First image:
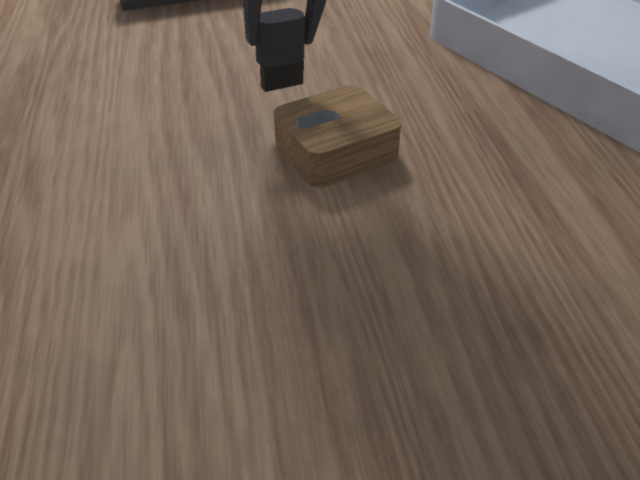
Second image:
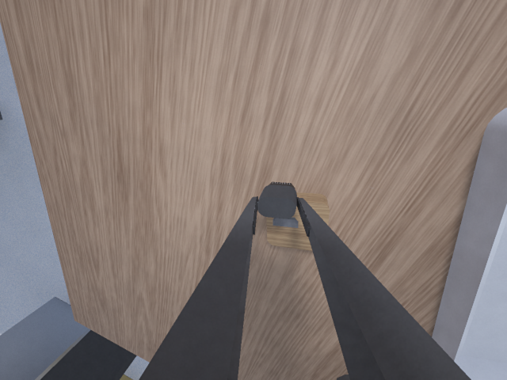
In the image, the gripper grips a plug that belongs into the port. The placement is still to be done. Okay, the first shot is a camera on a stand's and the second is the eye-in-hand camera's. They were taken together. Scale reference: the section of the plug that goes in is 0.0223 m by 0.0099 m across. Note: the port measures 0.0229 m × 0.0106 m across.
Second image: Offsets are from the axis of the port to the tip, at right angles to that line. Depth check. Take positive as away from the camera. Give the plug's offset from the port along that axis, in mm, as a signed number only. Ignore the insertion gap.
-31.9
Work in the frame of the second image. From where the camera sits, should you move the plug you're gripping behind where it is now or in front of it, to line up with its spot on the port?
Behind
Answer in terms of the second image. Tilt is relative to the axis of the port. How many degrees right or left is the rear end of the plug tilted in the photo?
3° right.
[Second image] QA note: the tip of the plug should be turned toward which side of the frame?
Right
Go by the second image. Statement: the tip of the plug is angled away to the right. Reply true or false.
false
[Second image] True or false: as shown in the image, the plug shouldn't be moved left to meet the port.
True
